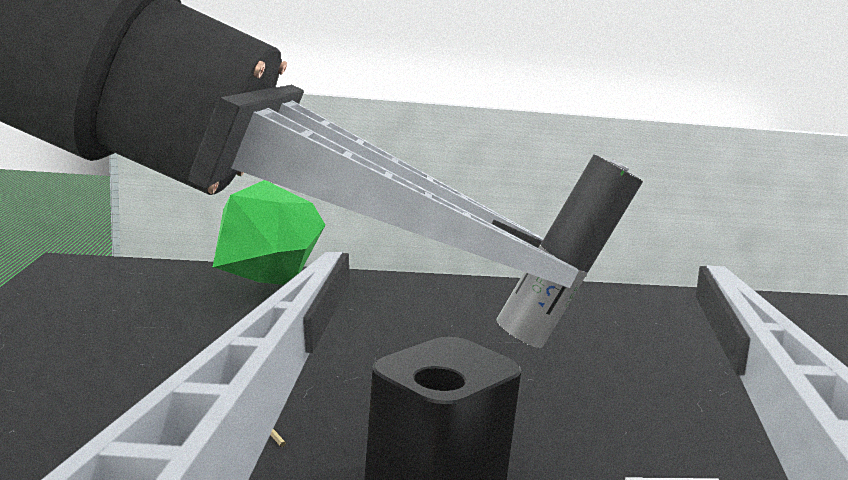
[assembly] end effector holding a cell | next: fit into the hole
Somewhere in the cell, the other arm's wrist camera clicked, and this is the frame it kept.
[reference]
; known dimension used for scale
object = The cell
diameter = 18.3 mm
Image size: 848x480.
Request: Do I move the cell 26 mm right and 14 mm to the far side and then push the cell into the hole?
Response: No. That move goes the wrong way. Swing the cell's rear end 22.8° left and 6.1° to the near side, pivoting on its tip. Move the cell 26 mm left and 14 mm to the far side. Then slide it straight in.
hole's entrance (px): [439, 378]
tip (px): [519, 333]
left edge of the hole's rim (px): [414, 374]
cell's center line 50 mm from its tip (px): [594, 206]
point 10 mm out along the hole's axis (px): [442, 353]
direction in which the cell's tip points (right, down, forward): [-0.47, 0.86, 0.20]
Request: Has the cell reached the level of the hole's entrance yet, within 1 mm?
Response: no
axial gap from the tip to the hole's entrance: 27 mm
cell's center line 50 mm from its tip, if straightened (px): [537, 191]
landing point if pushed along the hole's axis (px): [509, 405]
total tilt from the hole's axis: 23.6°
